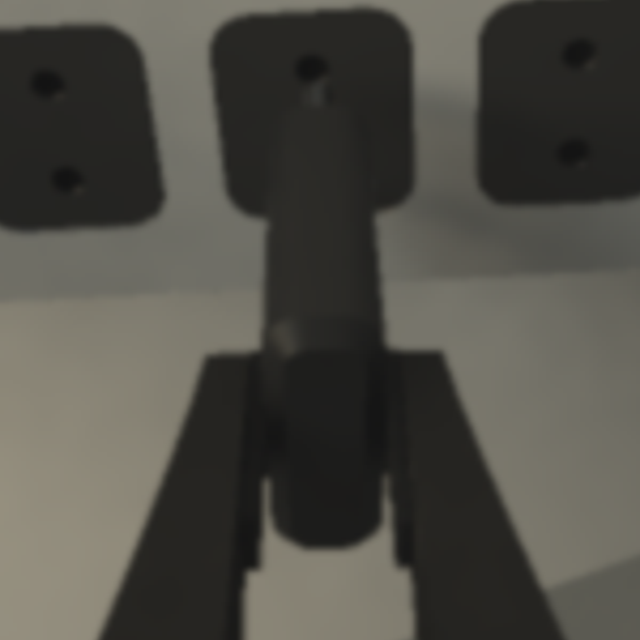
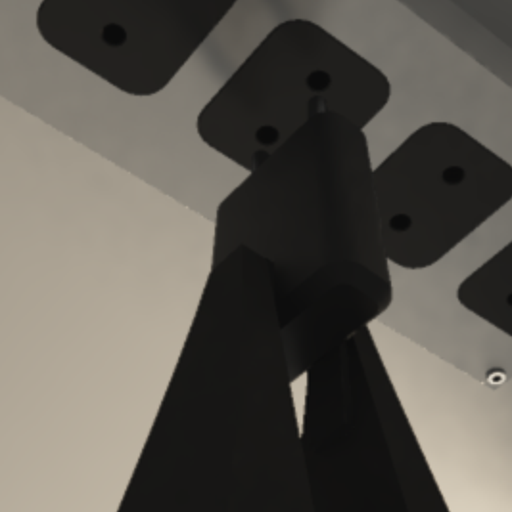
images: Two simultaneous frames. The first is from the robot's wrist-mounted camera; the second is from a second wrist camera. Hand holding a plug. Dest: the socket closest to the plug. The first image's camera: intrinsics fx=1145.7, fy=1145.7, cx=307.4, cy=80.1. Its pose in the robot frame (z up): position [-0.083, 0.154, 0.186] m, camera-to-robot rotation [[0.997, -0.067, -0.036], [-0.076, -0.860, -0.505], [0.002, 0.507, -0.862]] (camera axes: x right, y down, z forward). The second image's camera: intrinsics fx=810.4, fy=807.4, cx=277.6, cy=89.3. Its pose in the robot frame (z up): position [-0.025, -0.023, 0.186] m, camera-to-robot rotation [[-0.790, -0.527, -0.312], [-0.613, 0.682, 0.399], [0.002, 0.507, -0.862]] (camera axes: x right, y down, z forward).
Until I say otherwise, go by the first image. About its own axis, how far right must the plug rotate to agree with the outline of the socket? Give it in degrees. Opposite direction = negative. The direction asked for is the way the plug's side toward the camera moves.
-2
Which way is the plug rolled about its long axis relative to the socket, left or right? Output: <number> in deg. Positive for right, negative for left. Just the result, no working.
2
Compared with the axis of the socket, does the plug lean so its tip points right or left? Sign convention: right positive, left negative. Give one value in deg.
0
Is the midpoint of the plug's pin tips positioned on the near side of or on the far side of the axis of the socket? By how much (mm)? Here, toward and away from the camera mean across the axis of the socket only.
1 mm to the near side
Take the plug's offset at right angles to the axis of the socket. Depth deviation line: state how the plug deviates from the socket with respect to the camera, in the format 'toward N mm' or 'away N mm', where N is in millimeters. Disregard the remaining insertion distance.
toward 1 mm
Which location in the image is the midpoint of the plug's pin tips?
[318, 143]
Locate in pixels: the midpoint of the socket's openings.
[315, 119]
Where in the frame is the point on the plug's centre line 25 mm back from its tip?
[321, 242]
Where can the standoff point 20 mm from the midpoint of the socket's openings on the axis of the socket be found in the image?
[316, 191]
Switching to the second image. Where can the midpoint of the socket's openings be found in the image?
[292, 109]
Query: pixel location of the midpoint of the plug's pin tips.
[288, 130]
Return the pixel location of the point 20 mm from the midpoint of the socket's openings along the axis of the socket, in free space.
[293, 158]
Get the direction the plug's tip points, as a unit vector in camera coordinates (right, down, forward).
[0.00, -0.51, 0.86]
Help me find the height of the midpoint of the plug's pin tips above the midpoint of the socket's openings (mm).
8
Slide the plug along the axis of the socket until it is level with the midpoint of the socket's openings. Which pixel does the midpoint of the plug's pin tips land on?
[288, 110]
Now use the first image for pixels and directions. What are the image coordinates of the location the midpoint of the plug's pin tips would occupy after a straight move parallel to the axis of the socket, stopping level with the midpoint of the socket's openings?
[318, 115]
